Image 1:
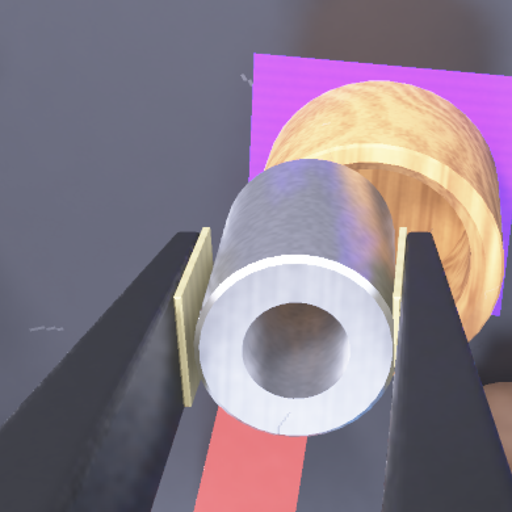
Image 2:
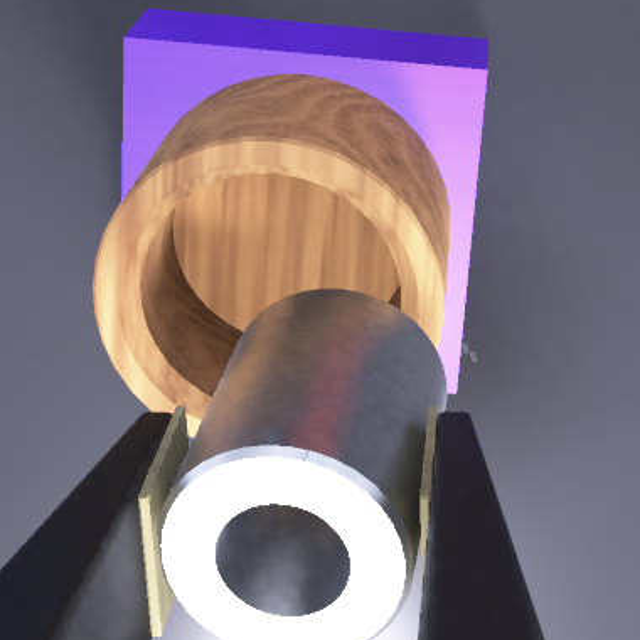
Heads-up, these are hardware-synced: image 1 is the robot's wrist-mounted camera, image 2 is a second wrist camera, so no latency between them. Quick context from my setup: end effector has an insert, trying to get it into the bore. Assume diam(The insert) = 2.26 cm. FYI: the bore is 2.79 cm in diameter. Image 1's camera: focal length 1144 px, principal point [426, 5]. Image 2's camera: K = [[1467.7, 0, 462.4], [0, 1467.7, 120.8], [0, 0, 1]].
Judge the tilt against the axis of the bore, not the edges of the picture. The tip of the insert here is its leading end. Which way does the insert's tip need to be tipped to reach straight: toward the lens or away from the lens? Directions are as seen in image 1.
Toward the lens, by 4°.

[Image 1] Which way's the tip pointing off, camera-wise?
Away from the camera.

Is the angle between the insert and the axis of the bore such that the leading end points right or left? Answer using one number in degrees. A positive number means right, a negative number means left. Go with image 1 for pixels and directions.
-3

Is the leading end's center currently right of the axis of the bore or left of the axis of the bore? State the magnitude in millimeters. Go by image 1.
9 mm left

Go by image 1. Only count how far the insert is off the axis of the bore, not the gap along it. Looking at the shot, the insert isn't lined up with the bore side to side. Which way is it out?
Left

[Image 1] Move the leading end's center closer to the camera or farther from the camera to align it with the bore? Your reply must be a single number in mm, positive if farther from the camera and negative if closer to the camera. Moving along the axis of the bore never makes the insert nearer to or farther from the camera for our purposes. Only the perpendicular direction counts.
5

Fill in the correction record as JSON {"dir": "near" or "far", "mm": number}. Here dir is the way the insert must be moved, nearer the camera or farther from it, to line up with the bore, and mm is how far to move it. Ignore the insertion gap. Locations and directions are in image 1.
{"dir": "far", "mm": 5}

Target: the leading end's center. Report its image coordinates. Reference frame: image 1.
[310, 237]

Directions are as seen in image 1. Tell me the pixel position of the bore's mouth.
[371, 265]

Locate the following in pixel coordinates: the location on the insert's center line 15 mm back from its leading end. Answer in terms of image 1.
[303, 292]

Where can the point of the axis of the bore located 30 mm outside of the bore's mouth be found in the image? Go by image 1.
[352, 404]

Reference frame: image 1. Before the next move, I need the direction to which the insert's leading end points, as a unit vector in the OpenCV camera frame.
[-0.04, -0.25, 0.97]

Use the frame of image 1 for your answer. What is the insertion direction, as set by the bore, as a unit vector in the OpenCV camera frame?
[0.02, -0.31, 0.95]

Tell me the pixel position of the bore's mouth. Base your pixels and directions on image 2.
[267, 304]

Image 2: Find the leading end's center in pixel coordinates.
[338, 385]

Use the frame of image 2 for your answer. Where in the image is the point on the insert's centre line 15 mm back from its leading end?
[311, 470]

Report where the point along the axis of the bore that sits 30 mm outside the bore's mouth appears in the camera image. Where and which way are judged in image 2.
[214, 455]

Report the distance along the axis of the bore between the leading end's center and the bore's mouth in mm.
5 mm

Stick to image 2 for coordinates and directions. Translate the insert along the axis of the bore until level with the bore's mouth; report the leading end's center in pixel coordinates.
[343, 364]

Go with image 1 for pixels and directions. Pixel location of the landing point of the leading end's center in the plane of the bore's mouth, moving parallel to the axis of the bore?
[314, 220]
